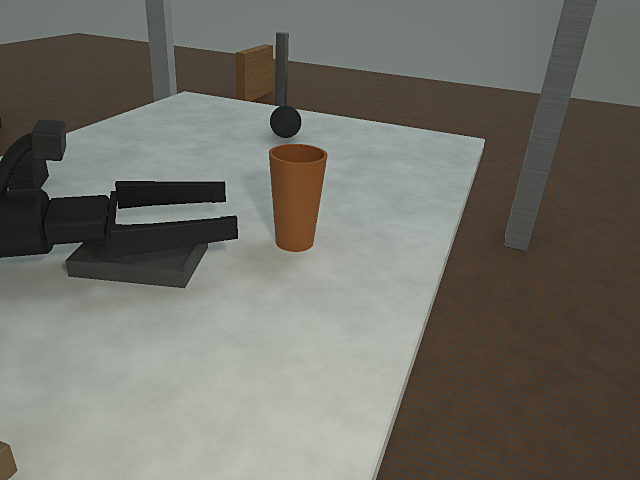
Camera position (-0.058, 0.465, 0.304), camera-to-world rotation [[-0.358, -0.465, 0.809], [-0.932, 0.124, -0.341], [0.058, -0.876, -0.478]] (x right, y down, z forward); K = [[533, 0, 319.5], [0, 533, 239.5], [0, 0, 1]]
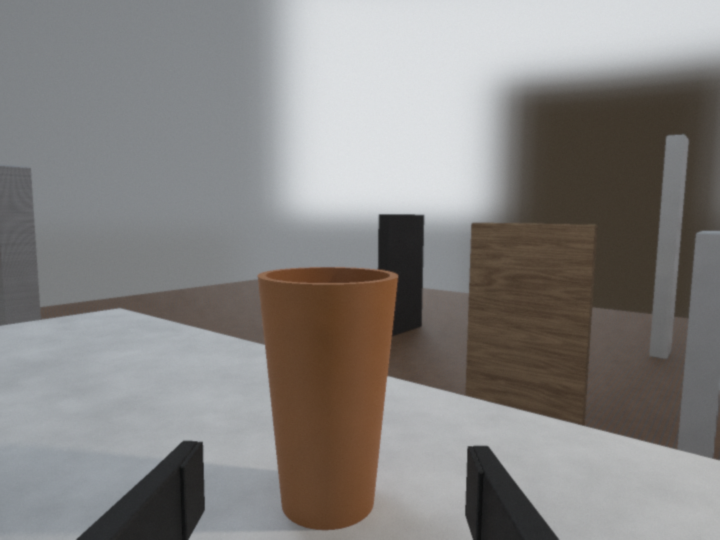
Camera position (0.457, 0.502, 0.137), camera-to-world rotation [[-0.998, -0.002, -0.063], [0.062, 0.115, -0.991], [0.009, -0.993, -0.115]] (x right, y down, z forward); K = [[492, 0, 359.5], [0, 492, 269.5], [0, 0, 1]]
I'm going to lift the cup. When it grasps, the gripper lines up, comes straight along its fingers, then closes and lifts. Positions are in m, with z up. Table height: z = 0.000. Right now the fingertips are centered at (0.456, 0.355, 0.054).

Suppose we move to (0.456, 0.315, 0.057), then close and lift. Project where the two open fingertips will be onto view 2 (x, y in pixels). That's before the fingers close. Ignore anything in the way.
(228, 416) and (438, 420)

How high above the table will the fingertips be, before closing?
0.057 m

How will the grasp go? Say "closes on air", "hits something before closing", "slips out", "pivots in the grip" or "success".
closes on air

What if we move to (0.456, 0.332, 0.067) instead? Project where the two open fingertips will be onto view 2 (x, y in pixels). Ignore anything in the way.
(218, 408) and (450, 412)

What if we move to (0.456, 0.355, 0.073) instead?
(202, 417) and (467, 421)

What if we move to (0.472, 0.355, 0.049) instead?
(153, 491) and (415, 496)
